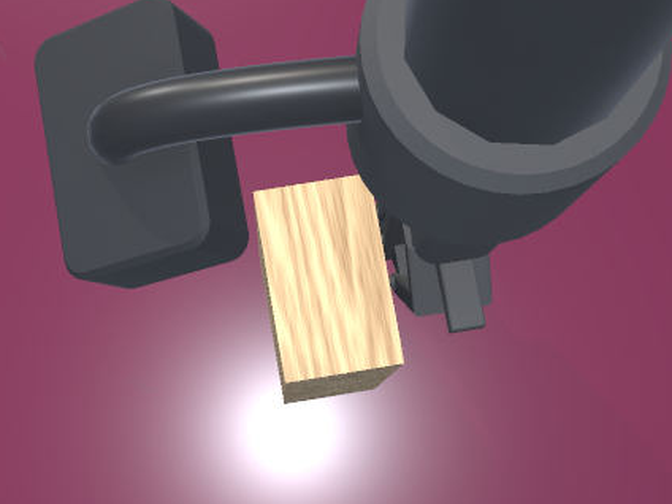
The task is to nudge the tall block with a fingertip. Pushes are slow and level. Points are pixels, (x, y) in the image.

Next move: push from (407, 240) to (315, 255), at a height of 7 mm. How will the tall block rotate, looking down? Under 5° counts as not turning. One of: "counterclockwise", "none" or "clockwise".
counterclockwise

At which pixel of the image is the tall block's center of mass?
(321, 303)

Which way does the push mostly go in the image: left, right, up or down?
left
